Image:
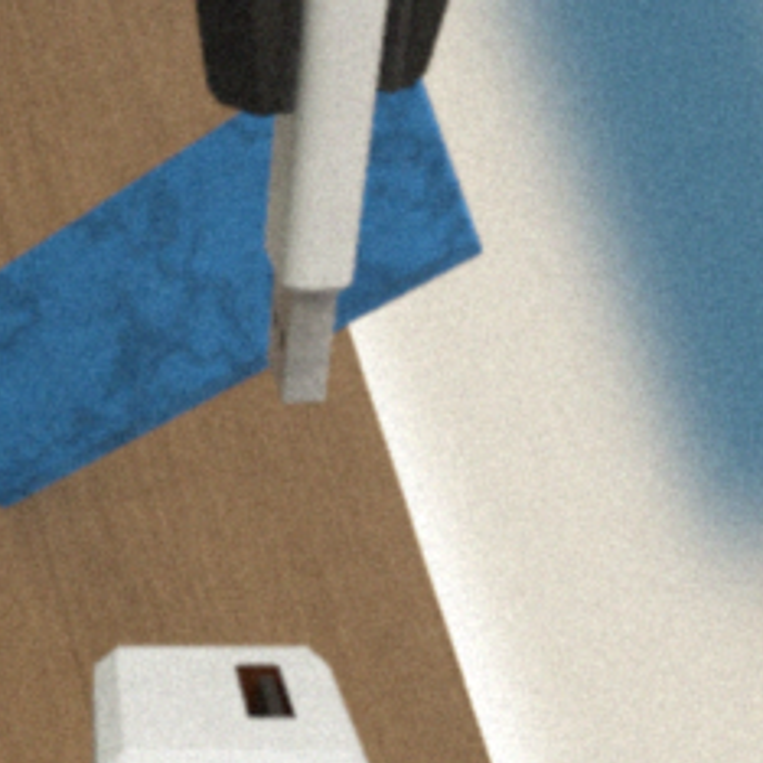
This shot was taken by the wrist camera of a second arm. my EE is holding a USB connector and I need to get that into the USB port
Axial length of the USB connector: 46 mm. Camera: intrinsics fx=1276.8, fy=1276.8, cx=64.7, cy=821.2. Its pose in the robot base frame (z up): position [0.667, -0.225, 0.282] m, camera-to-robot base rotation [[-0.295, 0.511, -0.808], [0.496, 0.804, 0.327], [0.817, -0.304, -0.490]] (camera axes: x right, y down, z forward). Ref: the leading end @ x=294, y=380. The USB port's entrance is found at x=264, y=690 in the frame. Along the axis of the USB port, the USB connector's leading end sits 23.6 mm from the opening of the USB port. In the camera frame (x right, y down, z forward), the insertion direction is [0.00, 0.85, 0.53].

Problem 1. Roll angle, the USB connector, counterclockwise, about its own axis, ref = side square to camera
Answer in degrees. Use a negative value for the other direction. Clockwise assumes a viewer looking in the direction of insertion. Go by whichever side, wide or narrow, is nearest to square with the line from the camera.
+11
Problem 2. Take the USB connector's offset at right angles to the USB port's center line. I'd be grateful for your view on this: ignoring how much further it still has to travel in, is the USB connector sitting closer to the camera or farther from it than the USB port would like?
farther
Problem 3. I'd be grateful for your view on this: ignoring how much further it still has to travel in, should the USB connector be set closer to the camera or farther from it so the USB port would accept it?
closer
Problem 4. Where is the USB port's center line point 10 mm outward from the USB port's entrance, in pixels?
x=272, y=597
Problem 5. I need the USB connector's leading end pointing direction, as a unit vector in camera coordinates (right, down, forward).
[0.02, 0.75, 0.67]
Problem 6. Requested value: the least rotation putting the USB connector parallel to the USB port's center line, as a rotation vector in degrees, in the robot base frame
[2, -5, -8]
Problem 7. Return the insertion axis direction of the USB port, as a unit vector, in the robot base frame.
[0.00, 0.85, -0.52]
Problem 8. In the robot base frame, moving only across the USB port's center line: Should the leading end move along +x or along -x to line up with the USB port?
+x
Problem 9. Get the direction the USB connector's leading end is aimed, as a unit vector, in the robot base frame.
[-0.16, 0.83, -0.54]
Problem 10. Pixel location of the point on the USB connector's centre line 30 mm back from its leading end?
x=326, y=67
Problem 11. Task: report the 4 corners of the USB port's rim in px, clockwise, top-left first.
x=233, y=664, x=279, y=664, x=297, y=719, x=247, y=719
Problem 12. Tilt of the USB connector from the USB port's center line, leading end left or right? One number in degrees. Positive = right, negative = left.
0
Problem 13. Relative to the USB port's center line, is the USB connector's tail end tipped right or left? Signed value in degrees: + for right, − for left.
0
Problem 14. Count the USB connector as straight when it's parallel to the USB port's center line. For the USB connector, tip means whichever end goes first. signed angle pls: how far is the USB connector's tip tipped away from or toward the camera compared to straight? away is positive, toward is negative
+9°
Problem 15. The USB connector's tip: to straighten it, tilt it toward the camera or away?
Toward, by 9°.
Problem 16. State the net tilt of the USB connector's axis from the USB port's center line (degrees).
9 degrees
